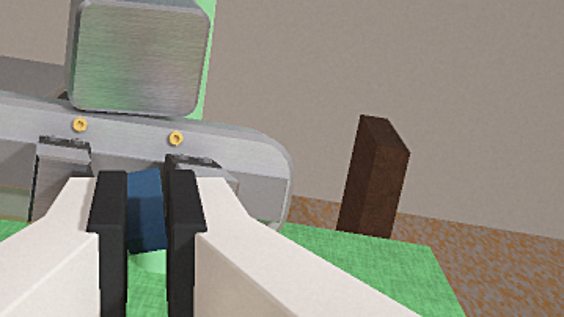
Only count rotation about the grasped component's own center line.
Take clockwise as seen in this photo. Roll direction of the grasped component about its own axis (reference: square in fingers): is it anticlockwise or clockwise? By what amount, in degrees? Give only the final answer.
10° anticlockwise
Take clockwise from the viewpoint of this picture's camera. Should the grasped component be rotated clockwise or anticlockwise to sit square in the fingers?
Clockwise
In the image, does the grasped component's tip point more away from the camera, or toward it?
Away
